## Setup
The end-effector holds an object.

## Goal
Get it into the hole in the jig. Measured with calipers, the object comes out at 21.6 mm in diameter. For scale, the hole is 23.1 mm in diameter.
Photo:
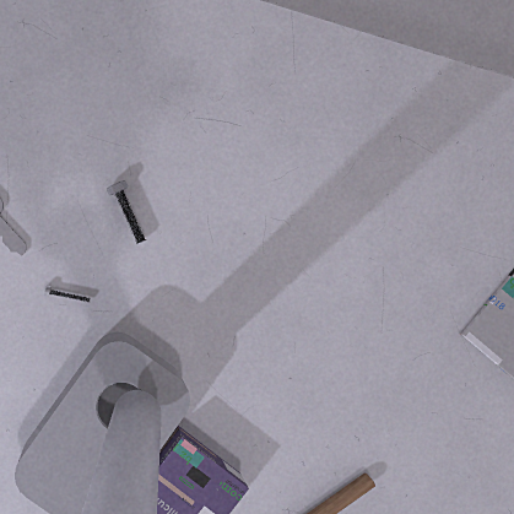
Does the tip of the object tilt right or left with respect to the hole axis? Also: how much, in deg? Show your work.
Tip at [137, 413]
50 mm back along its center line: [128, 465]
If it were straight, that would be at [146, 464]
The difference has a component of 18.2 px left
At about 2.84 px/mm, that's 18.2 / 2.84 = 6.4 mm
Its rear end leans asin(6.4 / 50) = 7° that way, so its tip points right
Answer: 7° right
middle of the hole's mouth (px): [121, 407]
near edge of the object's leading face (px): [134, 390]
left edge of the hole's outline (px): [97, 410]
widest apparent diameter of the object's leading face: 48 px
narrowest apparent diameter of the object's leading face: 46 px
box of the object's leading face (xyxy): [113, 390, 161, 437]
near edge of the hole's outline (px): [118, 383]
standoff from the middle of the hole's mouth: 10.9 mm
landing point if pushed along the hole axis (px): [136, 405]
